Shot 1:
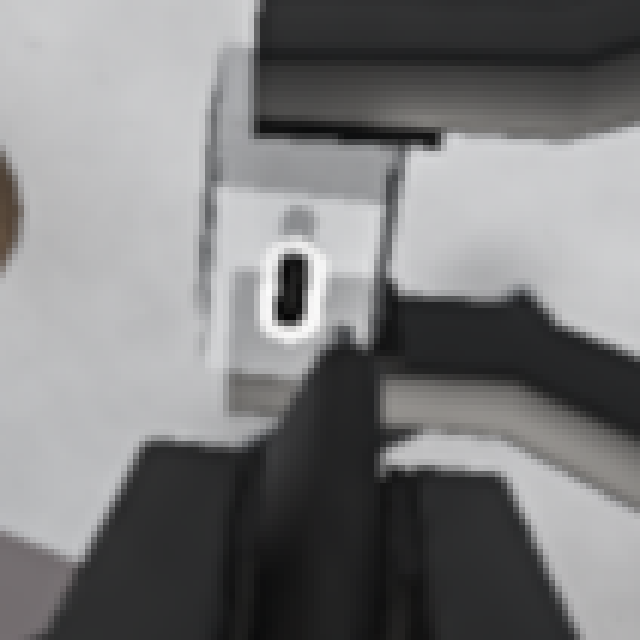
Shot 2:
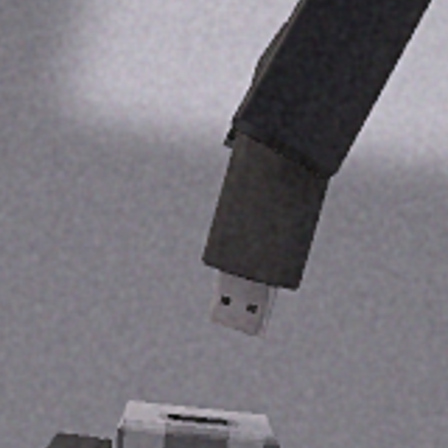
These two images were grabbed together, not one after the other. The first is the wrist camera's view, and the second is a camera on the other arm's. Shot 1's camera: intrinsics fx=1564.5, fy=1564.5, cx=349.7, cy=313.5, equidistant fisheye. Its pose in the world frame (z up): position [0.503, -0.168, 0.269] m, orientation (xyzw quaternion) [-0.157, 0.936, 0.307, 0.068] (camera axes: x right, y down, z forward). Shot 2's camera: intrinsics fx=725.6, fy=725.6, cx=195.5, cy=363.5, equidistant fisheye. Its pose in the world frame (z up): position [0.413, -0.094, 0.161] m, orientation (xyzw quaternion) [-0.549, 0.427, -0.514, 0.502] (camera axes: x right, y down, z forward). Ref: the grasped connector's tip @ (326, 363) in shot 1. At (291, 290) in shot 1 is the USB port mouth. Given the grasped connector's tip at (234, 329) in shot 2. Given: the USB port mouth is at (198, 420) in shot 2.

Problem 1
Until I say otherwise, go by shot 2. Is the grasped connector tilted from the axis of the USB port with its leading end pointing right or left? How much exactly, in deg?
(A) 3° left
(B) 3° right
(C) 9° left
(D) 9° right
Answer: C
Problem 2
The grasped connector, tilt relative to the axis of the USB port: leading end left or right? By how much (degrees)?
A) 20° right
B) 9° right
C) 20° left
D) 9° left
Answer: D
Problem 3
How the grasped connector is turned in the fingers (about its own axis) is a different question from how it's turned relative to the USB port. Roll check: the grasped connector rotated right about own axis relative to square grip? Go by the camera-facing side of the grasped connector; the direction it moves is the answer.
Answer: no
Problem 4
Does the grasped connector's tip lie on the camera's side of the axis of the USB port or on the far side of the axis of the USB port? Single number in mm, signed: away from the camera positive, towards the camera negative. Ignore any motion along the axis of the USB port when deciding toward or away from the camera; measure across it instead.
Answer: -3
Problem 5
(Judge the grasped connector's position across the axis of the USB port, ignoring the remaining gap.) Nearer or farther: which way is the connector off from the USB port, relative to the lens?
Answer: Nearer
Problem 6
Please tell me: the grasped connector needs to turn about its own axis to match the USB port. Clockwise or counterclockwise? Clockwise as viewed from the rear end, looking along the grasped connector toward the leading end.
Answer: counterclockwise
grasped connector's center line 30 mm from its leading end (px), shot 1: (315, 594)
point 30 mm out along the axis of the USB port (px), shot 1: (268, 529)
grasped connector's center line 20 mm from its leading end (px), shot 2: (275, 181)
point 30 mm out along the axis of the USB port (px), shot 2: (223, 201)
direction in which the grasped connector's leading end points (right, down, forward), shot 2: [-0.27, 0.95, 0.16]
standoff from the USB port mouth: 13 mm
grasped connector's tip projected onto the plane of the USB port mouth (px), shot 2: (222, 428)
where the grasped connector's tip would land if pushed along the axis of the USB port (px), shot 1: (332, 266)
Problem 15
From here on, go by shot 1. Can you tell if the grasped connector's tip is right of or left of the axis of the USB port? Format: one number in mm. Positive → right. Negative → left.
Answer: 3
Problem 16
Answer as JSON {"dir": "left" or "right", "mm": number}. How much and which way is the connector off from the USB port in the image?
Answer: {"dir": "right", "mm": 3}
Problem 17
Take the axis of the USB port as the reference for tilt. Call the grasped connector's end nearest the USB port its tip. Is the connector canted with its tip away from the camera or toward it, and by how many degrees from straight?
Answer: Tip away from the camera, 9°
